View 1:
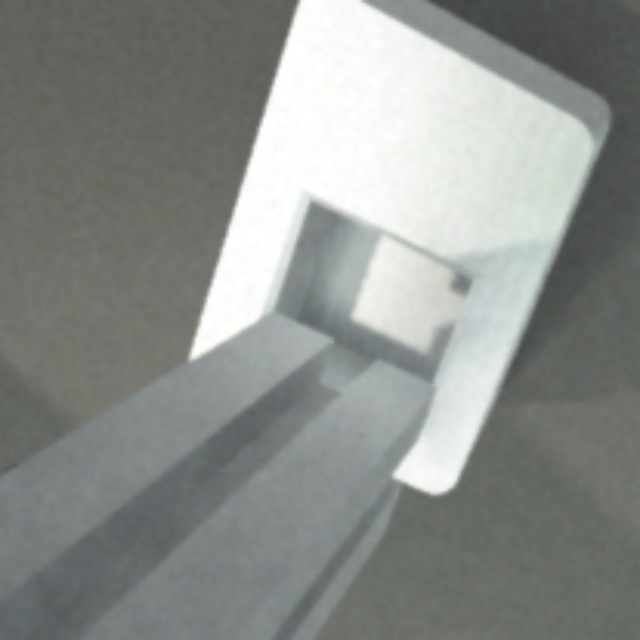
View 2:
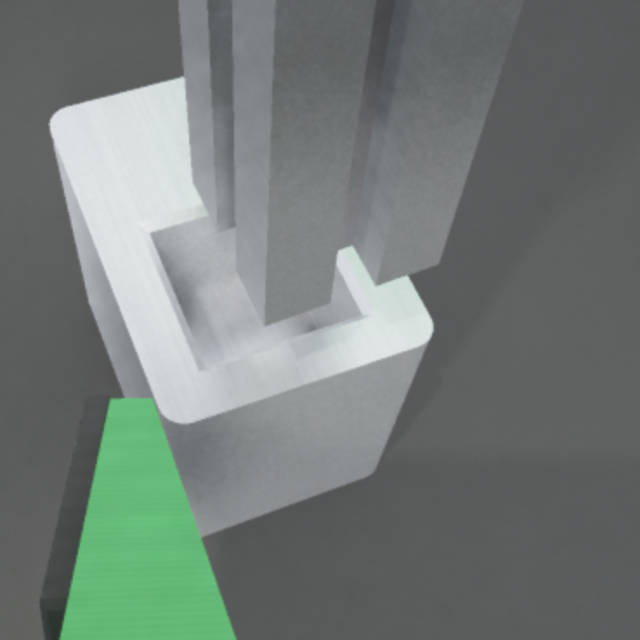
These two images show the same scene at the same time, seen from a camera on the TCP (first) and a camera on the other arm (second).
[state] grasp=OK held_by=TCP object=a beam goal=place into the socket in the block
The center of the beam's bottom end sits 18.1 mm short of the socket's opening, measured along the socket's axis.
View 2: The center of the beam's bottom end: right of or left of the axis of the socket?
right
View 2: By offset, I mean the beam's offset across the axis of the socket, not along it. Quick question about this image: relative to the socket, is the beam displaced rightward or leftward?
It's displaced rightward.
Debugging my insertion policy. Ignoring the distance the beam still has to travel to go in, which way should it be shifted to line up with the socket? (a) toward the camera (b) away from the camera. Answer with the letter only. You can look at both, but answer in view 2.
b
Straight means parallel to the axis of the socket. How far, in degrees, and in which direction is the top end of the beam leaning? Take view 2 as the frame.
2° to the left
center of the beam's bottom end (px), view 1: (329, 426)
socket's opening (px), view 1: (362, 320)
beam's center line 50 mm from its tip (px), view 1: (180, 576)
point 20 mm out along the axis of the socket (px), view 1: (325, 357)
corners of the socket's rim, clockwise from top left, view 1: (307, 200), (472, 282), (413, 430), (255, 358)
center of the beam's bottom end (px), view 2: (312, 222)
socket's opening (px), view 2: (254, 267)
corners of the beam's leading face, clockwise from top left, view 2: (192, 182), (356, 129), (438, 264), (264, 326)
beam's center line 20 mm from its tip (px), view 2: (327, 79)
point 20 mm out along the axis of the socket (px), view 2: (261, 161)
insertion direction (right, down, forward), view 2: [-0.05, 0.43, 0.90]
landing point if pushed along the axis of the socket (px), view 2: (298, 312)
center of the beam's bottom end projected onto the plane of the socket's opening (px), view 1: (362, 387)
